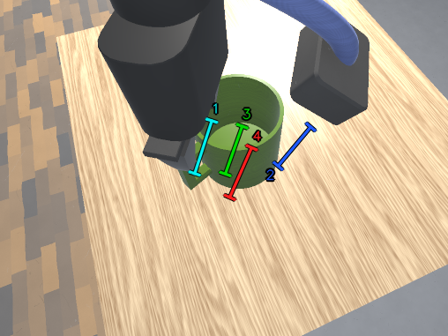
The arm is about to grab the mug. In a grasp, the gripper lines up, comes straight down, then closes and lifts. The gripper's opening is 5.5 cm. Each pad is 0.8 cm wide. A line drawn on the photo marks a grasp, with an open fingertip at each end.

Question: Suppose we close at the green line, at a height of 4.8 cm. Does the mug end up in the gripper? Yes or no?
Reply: Yes
